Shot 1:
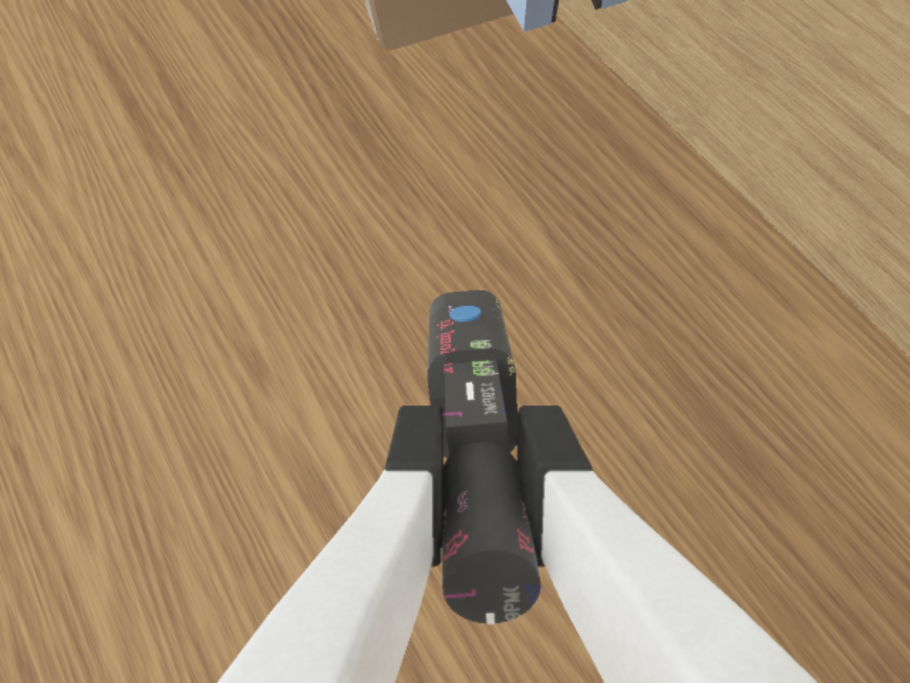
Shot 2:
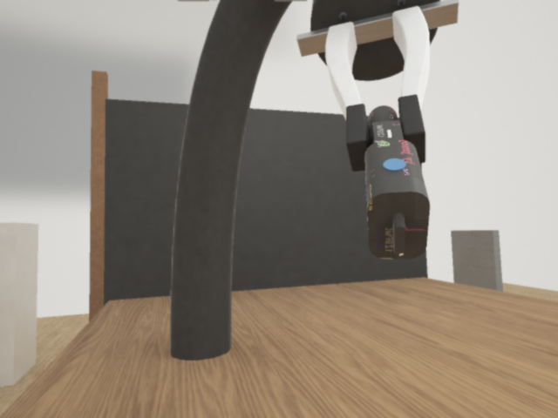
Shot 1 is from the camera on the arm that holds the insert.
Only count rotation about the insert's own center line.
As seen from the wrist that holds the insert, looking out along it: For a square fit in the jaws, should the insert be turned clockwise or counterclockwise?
Clockwise
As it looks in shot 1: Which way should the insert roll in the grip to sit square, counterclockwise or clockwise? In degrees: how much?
Clockwise, 5 degrees
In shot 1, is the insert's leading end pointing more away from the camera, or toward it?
Away
